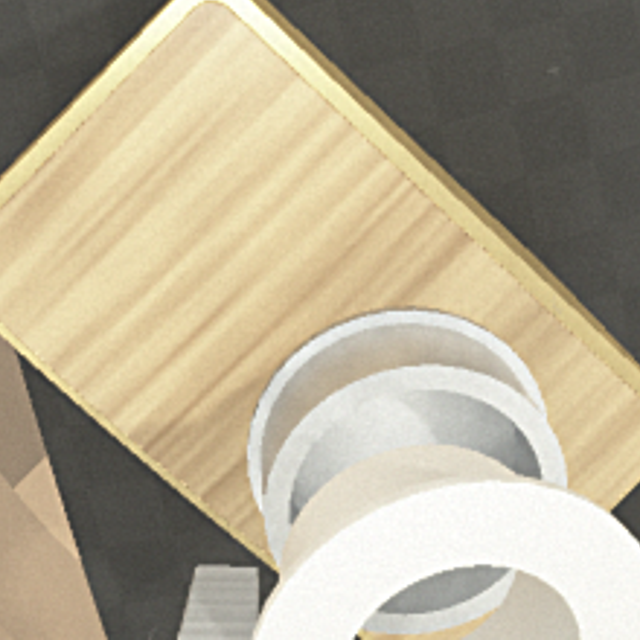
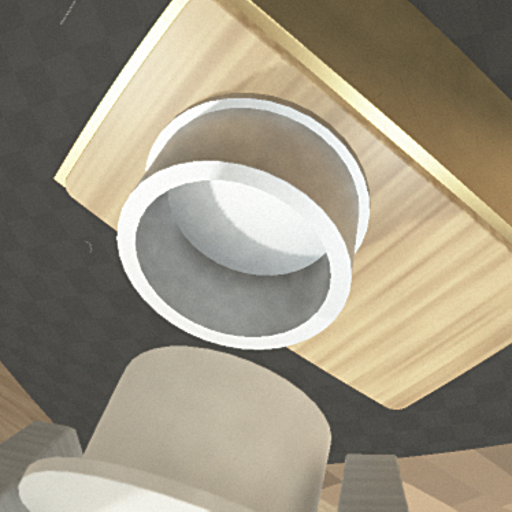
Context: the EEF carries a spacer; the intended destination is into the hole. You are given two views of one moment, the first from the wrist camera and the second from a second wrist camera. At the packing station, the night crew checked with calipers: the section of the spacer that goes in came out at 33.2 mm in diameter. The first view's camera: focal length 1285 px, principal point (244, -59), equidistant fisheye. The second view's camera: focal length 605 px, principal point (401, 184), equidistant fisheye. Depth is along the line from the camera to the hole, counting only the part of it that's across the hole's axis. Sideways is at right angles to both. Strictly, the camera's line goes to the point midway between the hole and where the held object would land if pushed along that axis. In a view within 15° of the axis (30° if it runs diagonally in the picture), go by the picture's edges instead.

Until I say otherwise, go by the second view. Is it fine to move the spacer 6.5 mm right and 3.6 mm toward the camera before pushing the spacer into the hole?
Not yet. That move goes the wrong way. Tilt the spacer's tail end 3° right, pivoting on its leading end. Move the spacer 6.5 mm left and 3.6 mm toward the camera. Then guide it straight in.
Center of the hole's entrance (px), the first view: (418, 506)
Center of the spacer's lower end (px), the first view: (415, 566)
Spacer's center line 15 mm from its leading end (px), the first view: (443, 626)
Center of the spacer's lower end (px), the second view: (223, 419)
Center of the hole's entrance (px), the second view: (230, 266)
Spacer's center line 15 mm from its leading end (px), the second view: (195, 503)
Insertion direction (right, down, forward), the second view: [0.02, -0.54, 0.84]
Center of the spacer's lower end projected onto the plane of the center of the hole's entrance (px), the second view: (259, 291)
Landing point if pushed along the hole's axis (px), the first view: (387, 472)

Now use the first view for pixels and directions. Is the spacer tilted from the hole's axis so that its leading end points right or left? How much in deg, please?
Left, 4°

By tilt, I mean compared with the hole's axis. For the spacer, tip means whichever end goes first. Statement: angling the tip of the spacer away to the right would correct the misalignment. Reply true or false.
true
